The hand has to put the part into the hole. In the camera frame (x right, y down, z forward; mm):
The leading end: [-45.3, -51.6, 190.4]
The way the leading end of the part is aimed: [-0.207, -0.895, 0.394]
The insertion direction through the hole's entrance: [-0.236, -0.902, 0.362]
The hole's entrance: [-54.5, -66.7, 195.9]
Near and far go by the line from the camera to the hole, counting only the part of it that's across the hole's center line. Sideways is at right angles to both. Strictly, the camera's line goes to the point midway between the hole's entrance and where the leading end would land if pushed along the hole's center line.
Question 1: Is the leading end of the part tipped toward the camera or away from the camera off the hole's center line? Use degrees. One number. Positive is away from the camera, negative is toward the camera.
2
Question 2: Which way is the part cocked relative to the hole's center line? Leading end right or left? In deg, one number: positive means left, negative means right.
-2
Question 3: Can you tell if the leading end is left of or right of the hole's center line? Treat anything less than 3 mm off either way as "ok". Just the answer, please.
right
